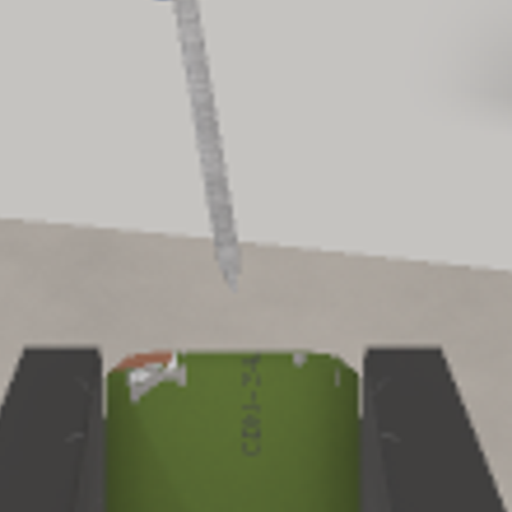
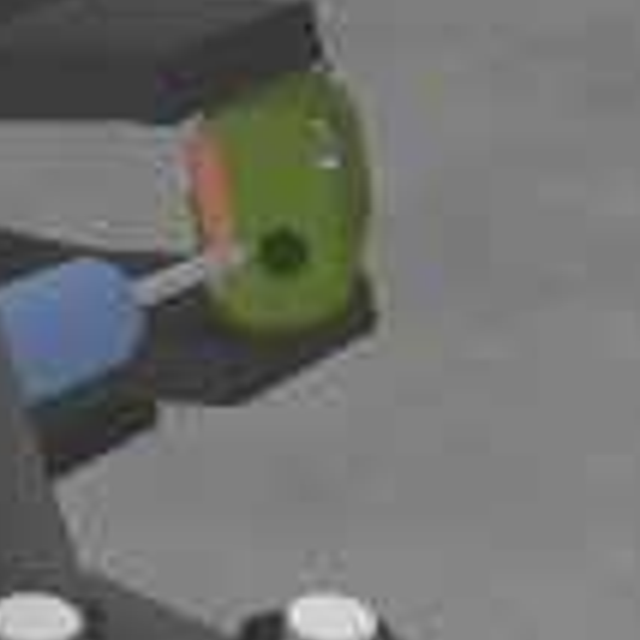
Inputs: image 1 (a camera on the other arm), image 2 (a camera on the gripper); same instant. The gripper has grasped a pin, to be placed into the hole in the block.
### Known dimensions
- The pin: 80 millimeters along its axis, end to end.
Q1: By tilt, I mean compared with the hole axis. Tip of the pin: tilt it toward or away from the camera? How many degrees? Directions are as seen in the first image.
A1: Toward, 17°
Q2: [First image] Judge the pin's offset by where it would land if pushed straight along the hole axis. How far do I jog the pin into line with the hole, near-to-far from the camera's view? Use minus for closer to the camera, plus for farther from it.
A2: +2.1 mm
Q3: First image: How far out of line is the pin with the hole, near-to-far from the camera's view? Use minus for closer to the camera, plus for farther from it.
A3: -2.1 mm
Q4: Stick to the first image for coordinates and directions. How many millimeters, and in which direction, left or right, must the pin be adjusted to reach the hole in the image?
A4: 3.0 mm, right
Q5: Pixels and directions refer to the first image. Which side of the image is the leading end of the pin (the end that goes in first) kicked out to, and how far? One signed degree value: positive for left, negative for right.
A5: -9°
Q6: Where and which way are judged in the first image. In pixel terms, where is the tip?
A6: [234, 293]
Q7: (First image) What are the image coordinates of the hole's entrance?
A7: [267, 365]
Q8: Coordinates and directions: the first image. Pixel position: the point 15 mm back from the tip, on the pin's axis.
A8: [207, 130]
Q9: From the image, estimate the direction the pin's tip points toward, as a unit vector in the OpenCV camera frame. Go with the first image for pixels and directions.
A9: [0.16, 0.97, 0.15]
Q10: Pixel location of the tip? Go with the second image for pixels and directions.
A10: [248, 249]
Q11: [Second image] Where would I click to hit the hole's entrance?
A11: [283, 255]
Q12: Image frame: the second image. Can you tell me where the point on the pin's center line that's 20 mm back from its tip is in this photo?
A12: [148, 290]
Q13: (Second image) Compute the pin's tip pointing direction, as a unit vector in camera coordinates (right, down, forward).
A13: [0.60, -0.24, 0.76]
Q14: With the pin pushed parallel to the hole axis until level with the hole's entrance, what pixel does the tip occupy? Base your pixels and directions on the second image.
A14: [256, 229]
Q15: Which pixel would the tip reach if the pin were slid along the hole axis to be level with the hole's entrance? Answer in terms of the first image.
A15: [234, 361]
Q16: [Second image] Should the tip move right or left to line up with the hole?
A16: right
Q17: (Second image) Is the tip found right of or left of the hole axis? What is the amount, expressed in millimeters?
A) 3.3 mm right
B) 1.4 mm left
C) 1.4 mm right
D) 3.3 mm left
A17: D
